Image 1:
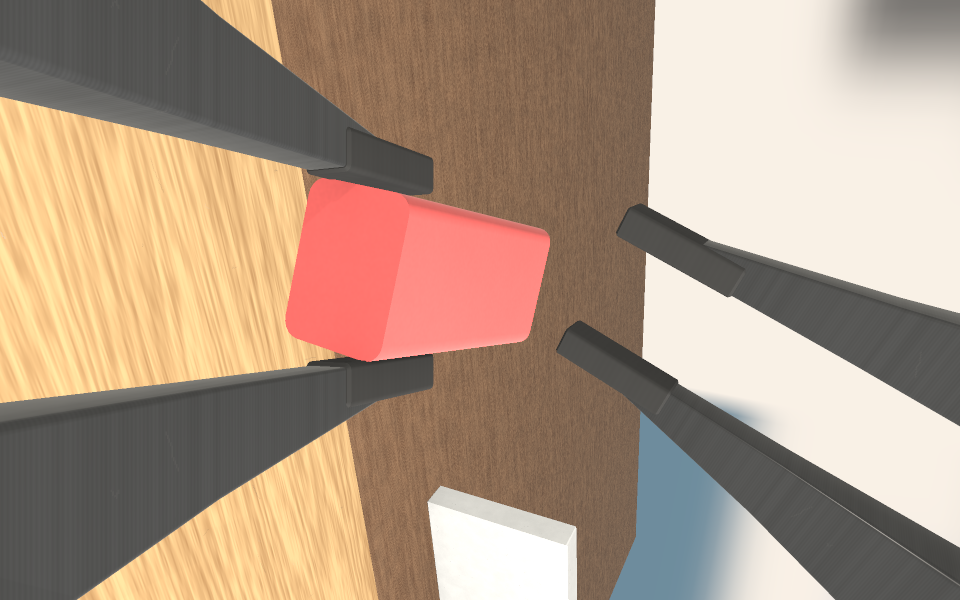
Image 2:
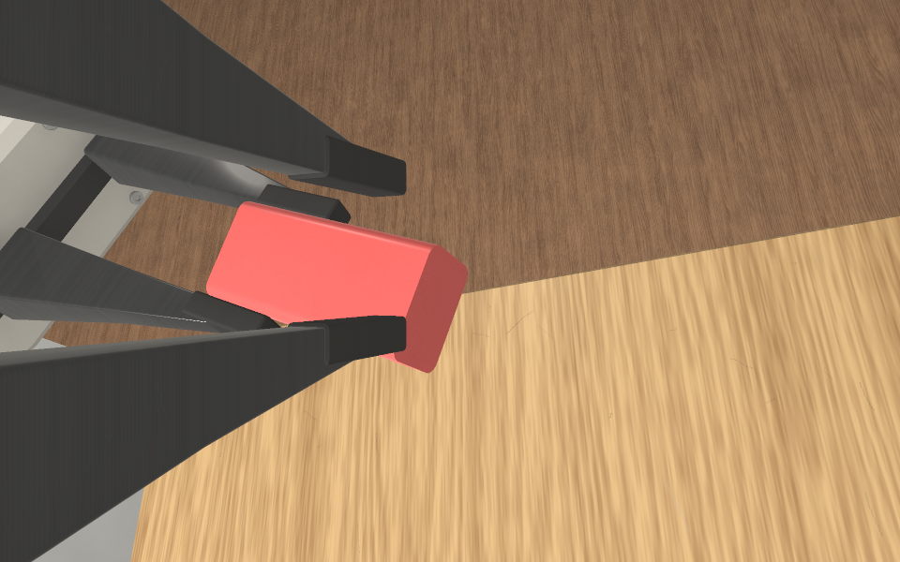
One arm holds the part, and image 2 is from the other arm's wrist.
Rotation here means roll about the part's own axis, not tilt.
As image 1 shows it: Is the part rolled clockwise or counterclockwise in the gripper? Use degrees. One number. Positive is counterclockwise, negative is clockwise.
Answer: -14

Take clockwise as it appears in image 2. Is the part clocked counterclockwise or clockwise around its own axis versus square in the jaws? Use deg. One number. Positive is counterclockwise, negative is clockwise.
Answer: 14

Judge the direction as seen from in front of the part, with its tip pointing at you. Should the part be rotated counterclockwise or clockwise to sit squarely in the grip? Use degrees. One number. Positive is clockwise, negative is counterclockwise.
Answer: 14
